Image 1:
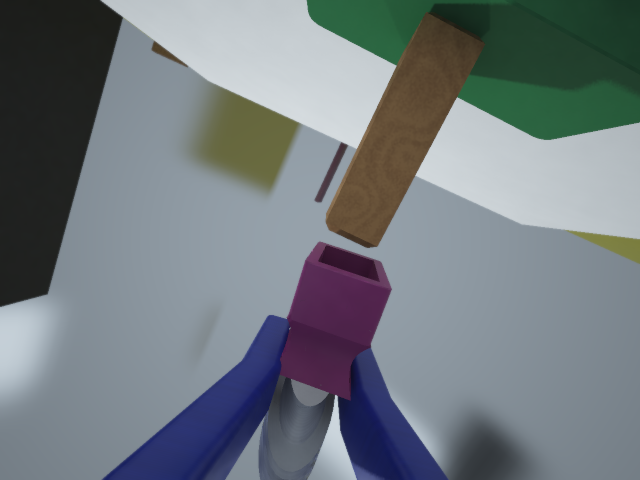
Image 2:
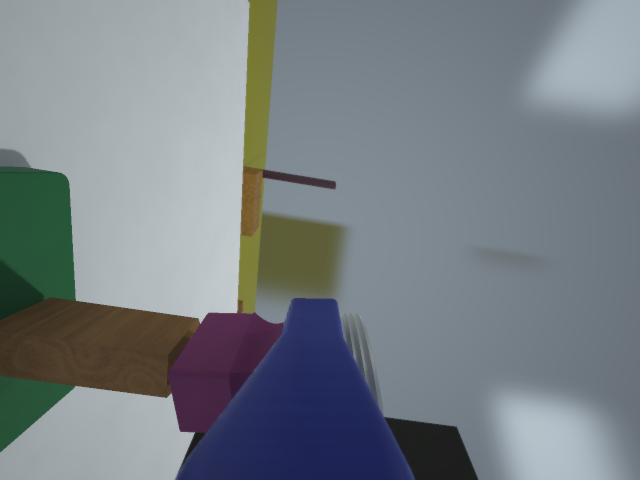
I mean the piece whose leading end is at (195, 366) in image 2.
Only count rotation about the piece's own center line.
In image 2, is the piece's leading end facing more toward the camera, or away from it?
Away
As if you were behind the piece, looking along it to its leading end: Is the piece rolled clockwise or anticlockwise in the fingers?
Anticlockwise
